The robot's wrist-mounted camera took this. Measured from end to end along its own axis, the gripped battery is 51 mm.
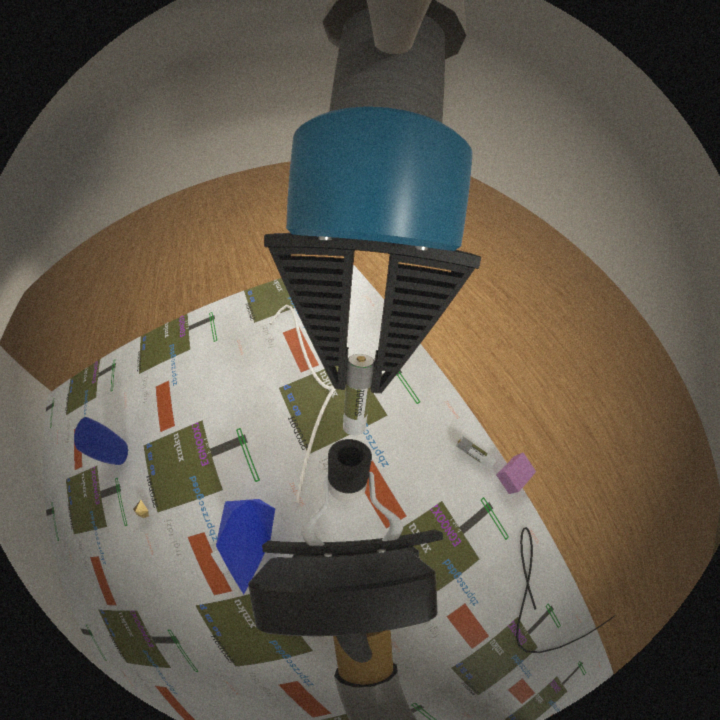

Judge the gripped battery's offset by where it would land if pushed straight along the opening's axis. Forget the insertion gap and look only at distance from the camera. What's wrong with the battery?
Too far from the camera.
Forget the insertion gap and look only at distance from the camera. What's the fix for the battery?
Move it toward the camera.
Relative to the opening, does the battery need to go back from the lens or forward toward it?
Forward toward the lens, 12.8 mm.
